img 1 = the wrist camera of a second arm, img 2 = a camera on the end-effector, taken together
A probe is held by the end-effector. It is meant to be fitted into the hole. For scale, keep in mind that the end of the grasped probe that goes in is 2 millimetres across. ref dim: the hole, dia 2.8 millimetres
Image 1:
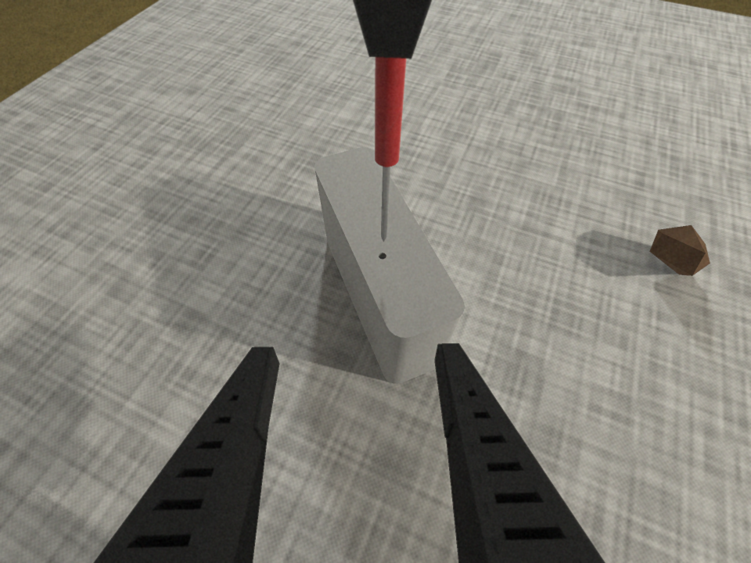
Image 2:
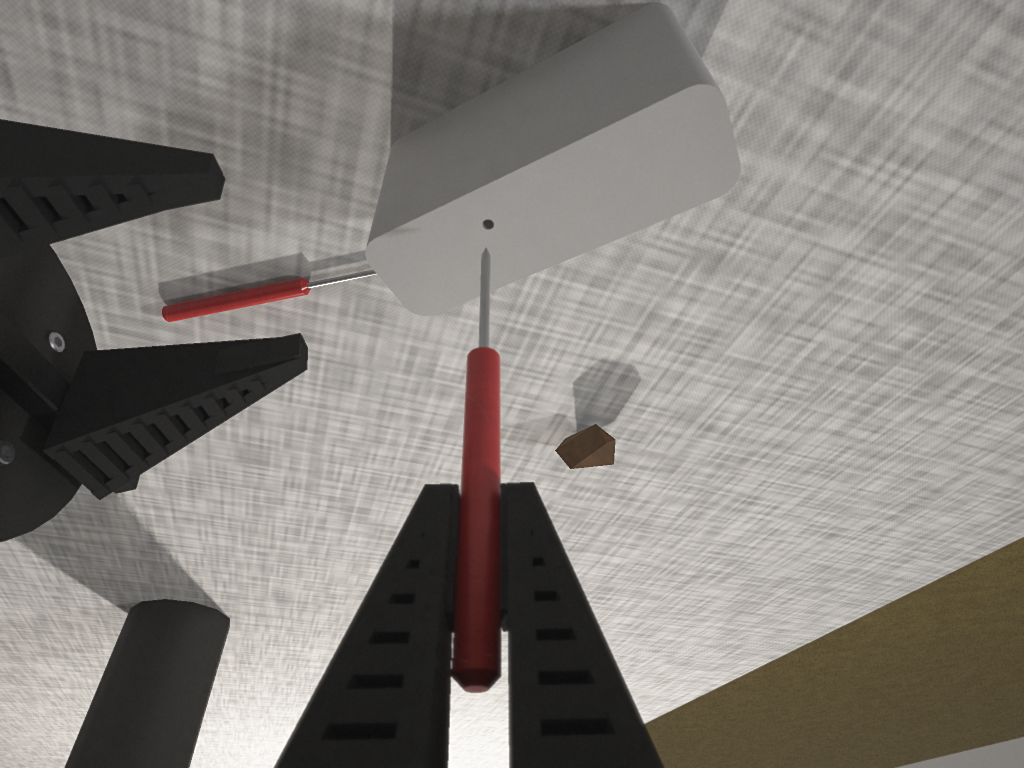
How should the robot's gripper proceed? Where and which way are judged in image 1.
It's lined up and straight, so slide it straight in.
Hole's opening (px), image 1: x=382, y=255
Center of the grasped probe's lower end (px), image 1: x=383, y=241
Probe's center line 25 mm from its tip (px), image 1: x=385, y=186
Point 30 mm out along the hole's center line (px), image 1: x=384, y=195
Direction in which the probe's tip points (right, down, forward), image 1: [-0.01, 0.51, 0.86]
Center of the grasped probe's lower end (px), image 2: x=486, y=248
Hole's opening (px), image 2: x=488, y=224
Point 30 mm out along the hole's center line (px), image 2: x=486, y=308
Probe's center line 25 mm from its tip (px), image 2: x=484, y=322
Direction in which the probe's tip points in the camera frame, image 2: [-0.02, -0.74, 0.67]
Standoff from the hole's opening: 9.0 mm
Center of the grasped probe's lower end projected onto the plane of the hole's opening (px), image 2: x=486, y=225
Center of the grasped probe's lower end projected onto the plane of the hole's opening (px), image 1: x=383, y=256
